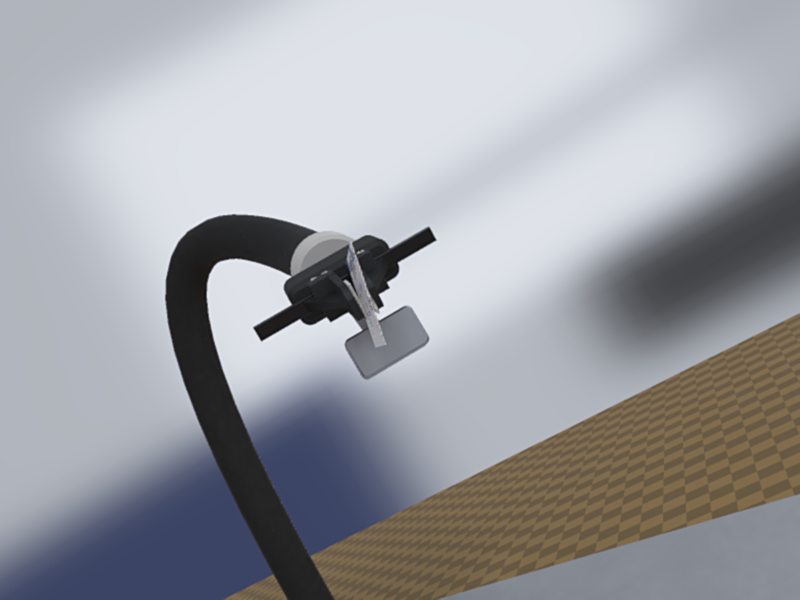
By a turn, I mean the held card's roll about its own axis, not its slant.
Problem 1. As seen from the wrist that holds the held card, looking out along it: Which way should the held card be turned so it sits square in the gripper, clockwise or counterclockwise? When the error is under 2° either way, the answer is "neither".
clockwise

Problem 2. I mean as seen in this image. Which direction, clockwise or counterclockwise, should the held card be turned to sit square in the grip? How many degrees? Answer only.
counterclockwise, 12°
